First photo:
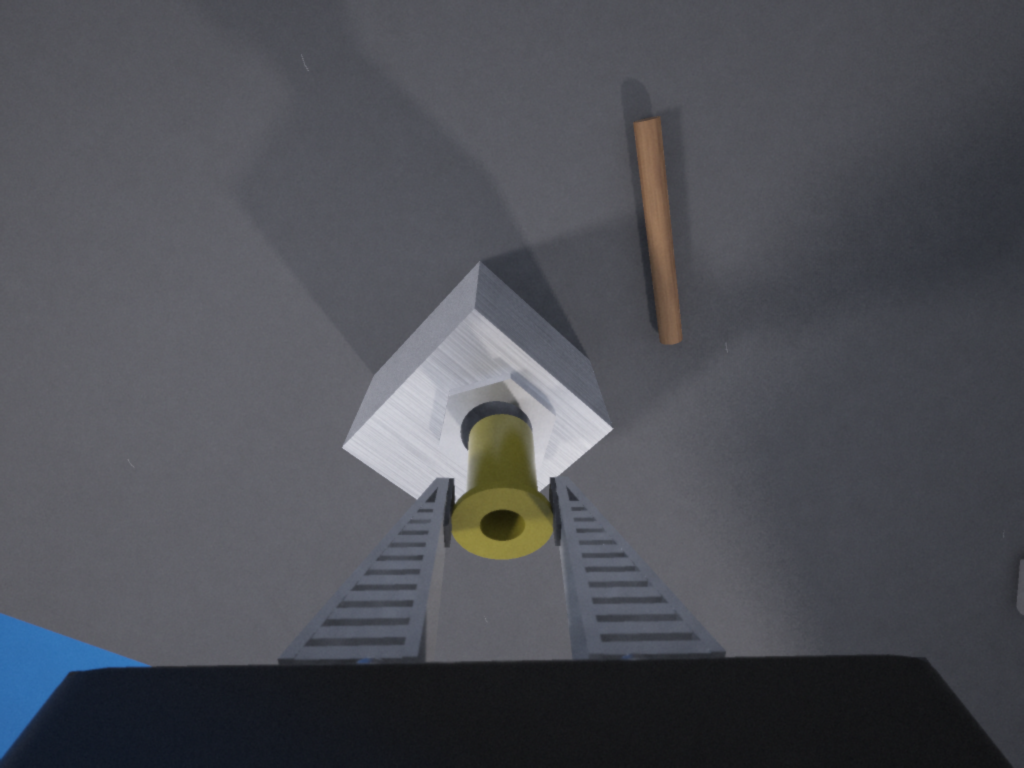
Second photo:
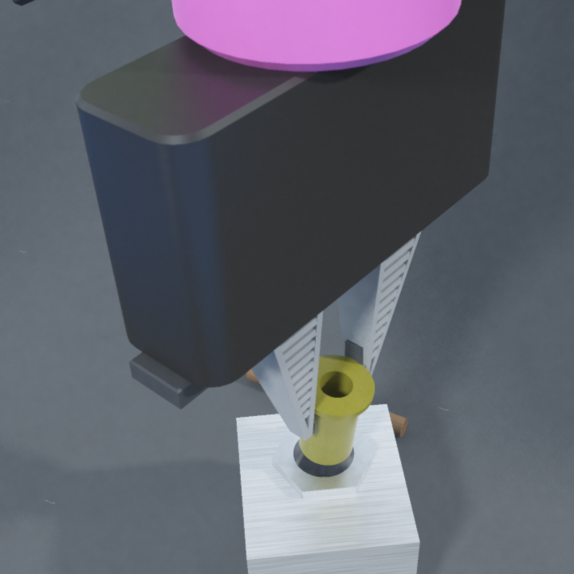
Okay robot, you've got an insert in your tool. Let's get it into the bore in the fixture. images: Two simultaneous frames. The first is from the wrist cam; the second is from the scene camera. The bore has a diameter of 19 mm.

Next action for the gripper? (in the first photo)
Tilt the insert's rear end 7° toward the viewer, pivoting on its tip. Move the insert 1.3 mm to the left. Then push it straight in.
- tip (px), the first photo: (501, 439)
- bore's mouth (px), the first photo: (496, 432)
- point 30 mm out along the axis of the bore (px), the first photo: (496, 506)
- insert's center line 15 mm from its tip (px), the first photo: (501, 480)
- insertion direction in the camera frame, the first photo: [-0.02, -0.45, 0.89]
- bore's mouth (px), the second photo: (323, 452)
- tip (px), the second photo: (325, 442)
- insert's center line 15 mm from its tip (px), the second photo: (331, 413)
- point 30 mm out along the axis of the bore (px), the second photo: (323, 386)
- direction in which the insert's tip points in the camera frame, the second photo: [-0.08, 0.70, 0.71]
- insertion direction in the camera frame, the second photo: [0.03, 0.76, 0.65]
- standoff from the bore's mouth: 3.6 mm
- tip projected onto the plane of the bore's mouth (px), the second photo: (326, 450)
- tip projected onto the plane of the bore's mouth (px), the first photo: (501, 432)
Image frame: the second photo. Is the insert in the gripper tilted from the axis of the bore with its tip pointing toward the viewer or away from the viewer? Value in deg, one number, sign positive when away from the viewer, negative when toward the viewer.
5
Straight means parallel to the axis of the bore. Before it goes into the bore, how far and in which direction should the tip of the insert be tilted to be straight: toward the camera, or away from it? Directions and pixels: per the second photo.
5° toward the camera
